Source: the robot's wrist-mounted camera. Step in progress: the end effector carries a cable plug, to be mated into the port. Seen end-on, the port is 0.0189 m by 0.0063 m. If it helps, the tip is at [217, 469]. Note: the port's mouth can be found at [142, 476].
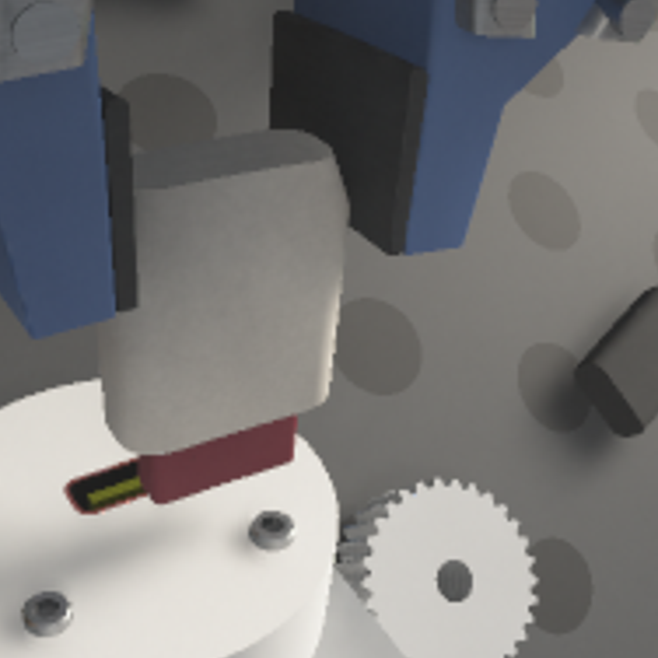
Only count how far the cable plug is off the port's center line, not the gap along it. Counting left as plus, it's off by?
-9 mm

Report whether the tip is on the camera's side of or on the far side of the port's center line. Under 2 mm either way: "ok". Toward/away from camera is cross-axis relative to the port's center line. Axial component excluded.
Camera's side

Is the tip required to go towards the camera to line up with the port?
No

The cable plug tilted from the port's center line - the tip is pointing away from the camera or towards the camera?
Away

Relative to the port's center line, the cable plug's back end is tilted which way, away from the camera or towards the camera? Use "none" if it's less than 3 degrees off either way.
none
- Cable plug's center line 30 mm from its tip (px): [221, 246]
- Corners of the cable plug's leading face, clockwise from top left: [135, 479], [274, 434], [297, 462], [156, 509]
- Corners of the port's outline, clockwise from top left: [64, 485], [197, 441], [219, 468], [83, 515]
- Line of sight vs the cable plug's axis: 47.2 degrees
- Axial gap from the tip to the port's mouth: 8 mm
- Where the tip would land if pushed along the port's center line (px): [216, 517]
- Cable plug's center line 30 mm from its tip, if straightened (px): [221, 242]
